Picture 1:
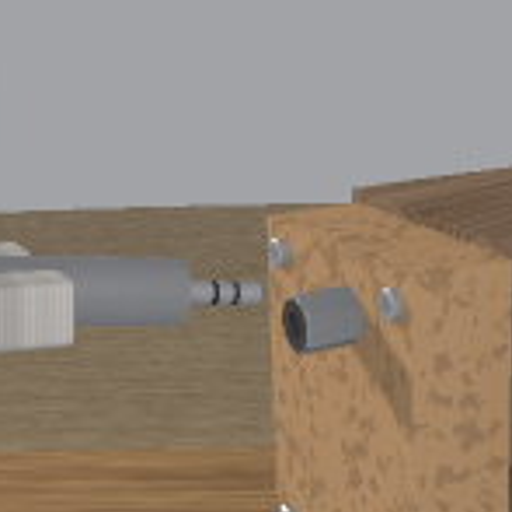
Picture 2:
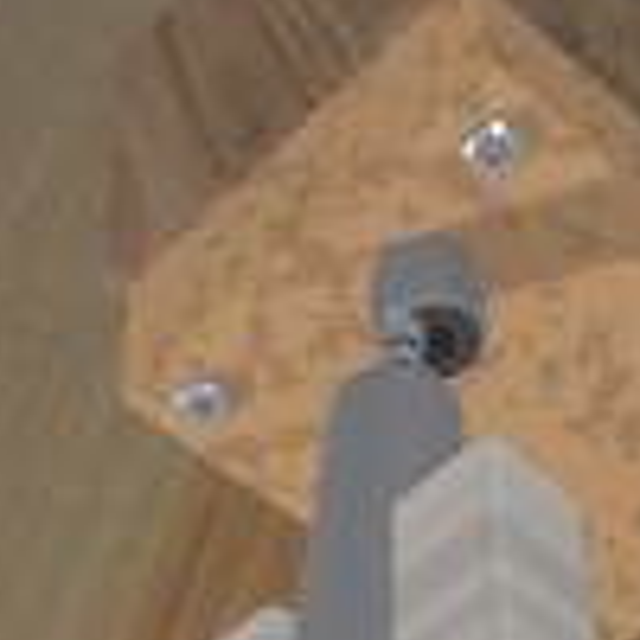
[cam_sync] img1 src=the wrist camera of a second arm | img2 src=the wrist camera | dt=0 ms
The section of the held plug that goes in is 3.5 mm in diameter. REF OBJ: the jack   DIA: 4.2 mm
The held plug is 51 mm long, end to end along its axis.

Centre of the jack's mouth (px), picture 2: (433, 343)
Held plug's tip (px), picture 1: (259, 293)
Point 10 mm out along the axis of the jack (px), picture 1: (238, 336)

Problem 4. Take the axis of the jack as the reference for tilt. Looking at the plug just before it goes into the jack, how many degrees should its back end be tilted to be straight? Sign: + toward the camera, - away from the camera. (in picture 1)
-4°

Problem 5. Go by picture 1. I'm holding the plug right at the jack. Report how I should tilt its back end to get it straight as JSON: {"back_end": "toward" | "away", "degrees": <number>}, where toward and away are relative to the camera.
{"back_end": "away", "degrees": 4}
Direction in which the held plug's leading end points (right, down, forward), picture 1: [0.78, -0.05, 0.63]
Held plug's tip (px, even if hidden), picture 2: (403, 330)

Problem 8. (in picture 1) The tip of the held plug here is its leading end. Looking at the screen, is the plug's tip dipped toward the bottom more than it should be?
Yes

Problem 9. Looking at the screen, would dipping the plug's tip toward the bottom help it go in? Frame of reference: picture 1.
No
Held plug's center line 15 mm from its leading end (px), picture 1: (171, 292)
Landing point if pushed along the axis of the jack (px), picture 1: (301, 285)
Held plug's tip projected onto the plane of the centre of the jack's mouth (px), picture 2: (396, 277)
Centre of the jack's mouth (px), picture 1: (294, 325)

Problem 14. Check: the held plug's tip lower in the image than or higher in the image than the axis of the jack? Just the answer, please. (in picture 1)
Higher
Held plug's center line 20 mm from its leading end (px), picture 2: (391, 463)
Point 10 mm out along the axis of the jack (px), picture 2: (444, 416)
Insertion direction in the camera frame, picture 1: [0.80, -0.22, 0.56]
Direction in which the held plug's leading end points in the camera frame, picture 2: [0.09, -0.34, 0.94]

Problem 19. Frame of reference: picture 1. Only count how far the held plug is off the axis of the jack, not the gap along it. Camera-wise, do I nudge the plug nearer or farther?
farther

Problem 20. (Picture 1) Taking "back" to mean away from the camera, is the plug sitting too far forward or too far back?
too far forward
